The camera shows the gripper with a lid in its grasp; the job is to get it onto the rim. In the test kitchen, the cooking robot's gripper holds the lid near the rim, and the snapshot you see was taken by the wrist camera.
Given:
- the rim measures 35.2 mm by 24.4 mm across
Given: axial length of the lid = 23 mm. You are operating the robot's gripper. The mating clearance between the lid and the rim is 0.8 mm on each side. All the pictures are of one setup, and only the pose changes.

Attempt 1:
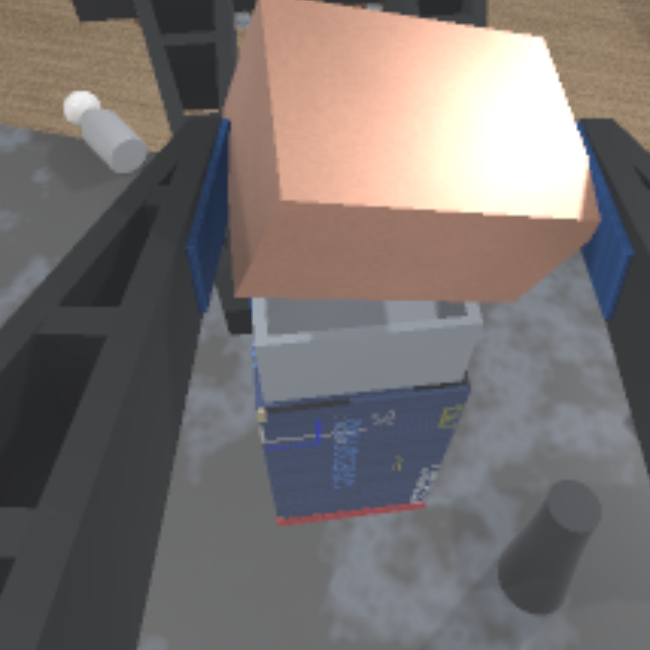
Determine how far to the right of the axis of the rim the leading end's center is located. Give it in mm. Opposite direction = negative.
0.4
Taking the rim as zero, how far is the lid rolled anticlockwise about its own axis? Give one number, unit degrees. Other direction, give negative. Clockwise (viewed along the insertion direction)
1
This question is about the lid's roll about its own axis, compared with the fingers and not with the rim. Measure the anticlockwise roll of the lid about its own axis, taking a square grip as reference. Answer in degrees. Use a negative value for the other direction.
9
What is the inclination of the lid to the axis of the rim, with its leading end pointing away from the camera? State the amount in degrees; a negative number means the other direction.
1
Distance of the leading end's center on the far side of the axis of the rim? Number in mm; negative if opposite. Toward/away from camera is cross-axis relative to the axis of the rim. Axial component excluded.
0.4

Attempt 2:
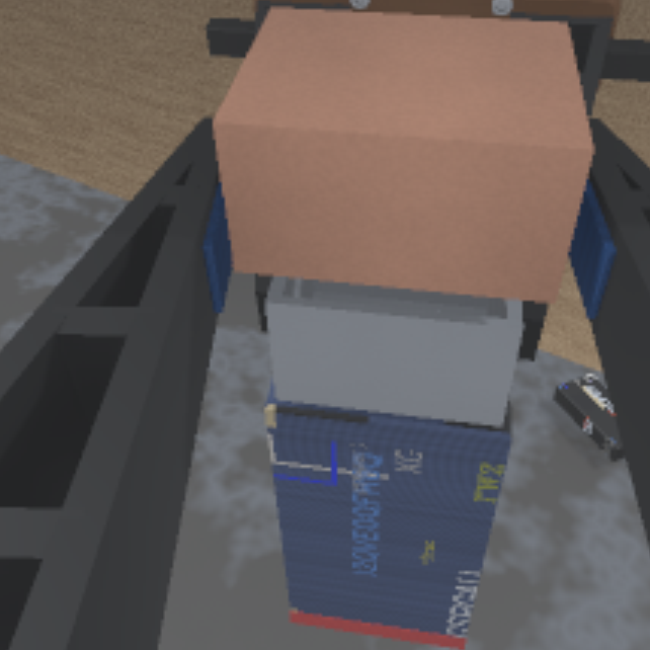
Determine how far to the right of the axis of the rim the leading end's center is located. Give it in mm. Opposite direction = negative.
-0.1
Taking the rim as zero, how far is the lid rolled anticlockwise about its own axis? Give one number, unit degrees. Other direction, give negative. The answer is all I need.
0
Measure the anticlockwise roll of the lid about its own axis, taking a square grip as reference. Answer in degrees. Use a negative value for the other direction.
-7
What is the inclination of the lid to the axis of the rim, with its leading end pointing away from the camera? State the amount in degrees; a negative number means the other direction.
0
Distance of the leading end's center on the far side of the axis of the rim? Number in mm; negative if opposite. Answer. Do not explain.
-0.1

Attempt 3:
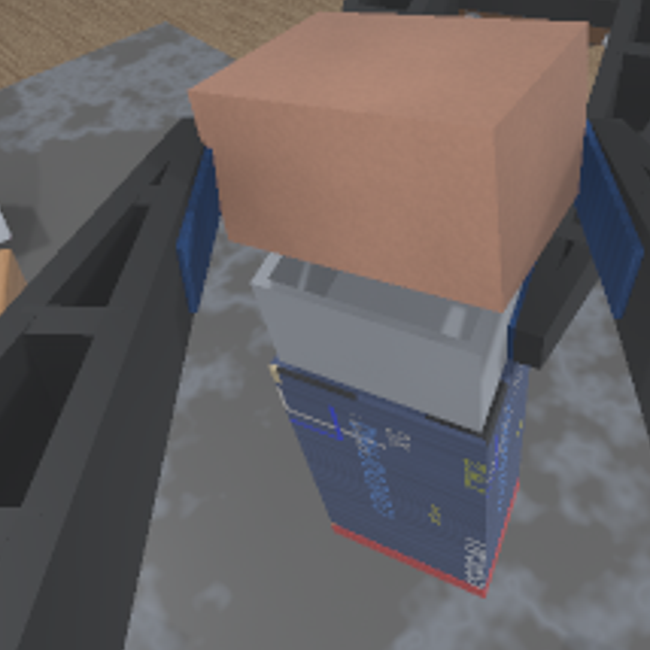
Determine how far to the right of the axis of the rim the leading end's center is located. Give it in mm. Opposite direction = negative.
2.7
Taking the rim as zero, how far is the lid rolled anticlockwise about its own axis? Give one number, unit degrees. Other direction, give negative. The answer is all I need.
-5
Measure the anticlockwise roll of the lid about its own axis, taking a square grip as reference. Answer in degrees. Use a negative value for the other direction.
-31
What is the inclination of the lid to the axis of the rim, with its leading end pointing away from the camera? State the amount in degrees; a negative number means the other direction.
-16

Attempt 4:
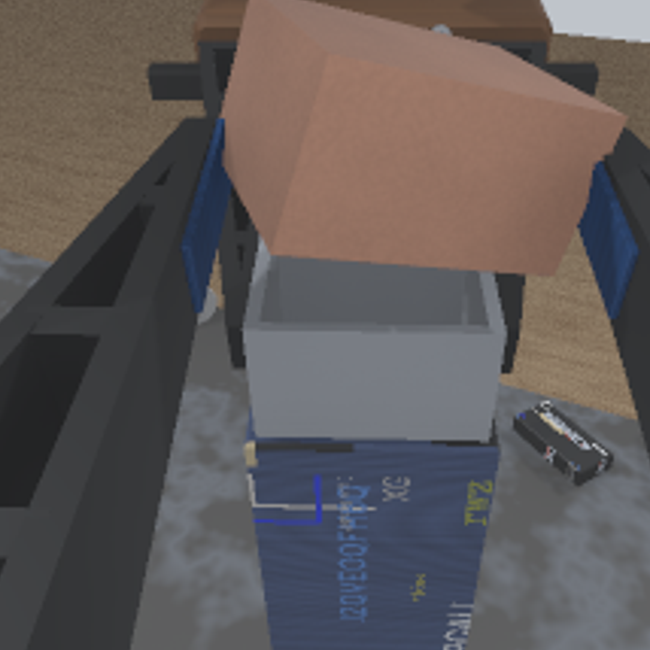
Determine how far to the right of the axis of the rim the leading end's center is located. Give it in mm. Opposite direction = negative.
0.4
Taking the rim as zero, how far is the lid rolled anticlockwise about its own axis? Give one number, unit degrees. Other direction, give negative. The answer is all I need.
22
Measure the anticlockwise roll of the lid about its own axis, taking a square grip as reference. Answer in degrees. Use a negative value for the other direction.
23
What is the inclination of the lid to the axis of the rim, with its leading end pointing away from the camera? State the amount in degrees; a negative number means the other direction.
-13

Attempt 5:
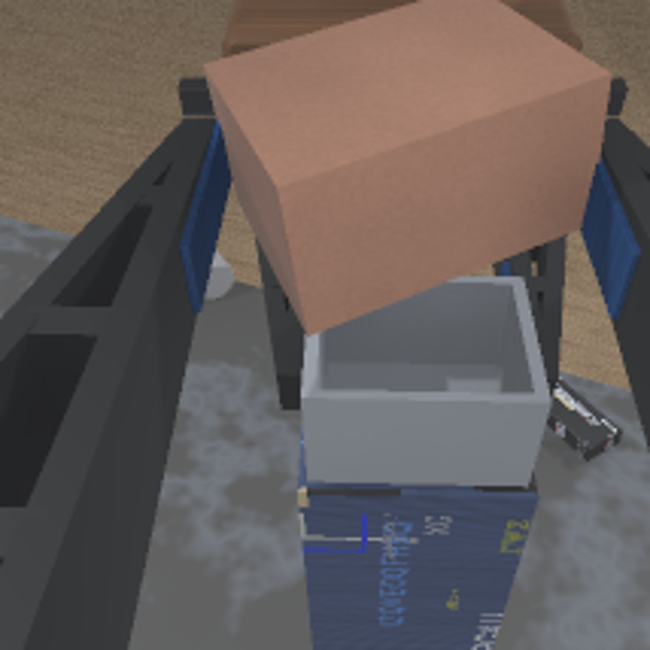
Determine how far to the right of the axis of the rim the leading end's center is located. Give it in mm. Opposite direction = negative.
-3.8
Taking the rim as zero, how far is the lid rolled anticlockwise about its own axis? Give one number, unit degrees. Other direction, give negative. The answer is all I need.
25
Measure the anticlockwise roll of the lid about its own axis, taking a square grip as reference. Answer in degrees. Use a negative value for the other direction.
25
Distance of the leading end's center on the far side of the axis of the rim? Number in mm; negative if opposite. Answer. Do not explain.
4.7

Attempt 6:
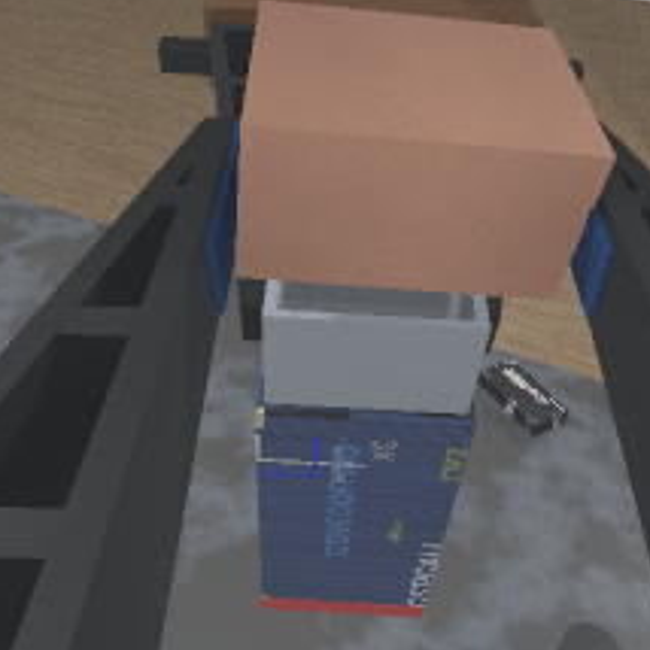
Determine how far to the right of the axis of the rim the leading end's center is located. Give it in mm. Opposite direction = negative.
1.0
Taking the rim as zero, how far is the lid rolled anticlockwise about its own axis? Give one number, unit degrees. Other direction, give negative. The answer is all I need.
3
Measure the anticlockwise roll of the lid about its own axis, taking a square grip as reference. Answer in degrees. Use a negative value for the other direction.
2
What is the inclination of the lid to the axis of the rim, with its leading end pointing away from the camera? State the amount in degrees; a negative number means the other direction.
0
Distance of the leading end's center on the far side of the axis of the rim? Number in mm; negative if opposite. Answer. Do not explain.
-7.8

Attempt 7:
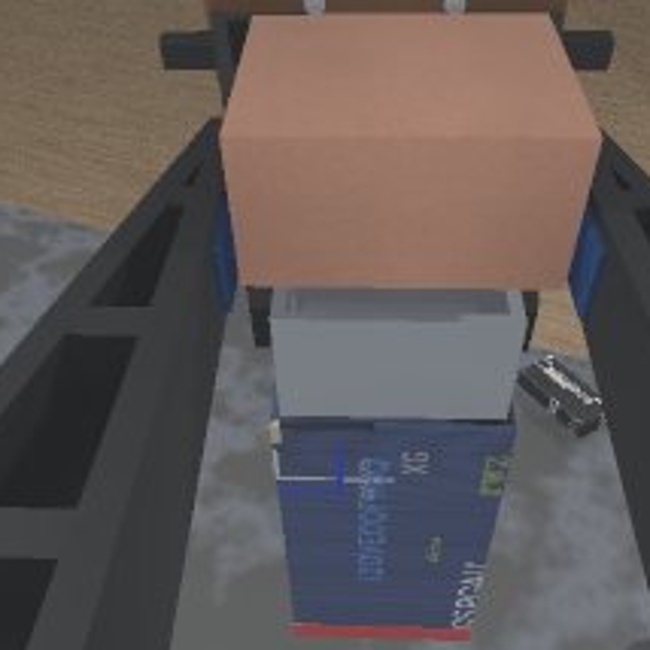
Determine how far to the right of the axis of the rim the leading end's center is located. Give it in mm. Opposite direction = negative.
0.0
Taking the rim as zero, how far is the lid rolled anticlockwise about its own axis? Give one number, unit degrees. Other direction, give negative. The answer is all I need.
0
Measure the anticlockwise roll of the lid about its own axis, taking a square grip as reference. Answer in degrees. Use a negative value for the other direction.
0
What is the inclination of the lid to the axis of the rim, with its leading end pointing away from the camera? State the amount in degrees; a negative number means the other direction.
0
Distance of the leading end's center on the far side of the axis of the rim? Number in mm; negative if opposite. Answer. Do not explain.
0.0

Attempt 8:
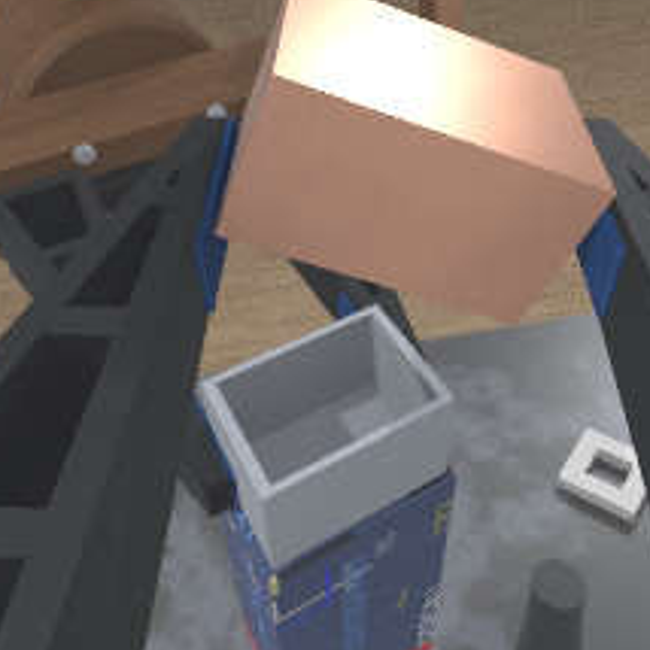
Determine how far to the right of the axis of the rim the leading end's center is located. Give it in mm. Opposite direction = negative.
6.9
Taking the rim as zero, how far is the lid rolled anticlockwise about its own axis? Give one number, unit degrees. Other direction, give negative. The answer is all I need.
-32
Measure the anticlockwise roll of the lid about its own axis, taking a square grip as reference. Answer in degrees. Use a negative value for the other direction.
0
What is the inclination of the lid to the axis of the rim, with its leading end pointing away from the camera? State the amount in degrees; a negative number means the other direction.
-2
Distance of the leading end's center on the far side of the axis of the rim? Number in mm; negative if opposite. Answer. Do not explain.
4.3
